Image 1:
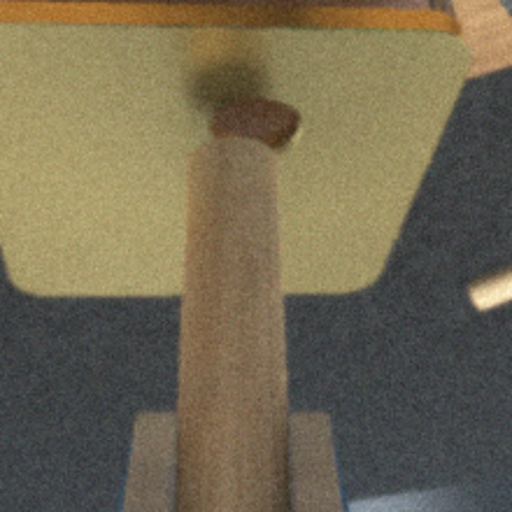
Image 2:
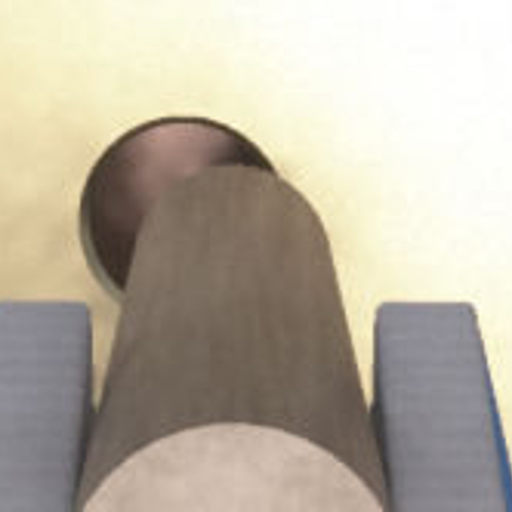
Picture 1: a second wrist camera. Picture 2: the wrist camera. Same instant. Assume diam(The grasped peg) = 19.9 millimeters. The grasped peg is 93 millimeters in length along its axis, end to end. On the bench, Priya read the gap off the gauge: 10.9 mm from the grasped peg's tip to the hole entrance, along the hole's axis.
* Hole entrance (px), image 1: (255, 130)
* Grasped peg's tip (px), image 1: (232, 163)
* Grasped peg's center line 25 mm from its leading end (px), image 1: (232, 264)
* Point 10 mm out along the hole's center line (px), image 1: (258, 165)
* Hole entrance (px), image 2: (183, 221)
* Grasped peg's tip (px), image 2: (232, 265)
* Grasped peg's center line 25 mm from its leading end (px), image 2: (232, 322)
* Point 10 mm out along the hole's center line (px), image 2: (176, 241)
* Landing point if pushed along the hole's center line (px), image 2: (237, 242)
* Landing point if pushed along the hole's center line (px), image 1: (230, 125)

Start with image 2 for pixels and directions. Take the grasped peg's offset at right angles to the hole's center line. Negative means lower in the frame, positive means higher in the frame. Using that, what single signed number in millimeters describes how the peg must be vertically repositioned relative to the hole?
+2.1 mm

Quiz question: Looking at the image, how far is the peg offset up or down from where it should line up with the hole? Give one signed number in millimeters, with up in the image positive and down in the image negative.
-2.1 mm

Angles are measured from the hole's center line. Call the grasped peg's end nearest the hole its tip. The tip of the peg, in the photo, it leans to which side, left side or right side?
left

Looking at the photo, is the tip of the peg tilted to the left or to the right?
To the left.

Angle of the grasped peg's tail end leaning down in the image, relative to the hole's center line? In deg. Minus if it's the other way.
-1
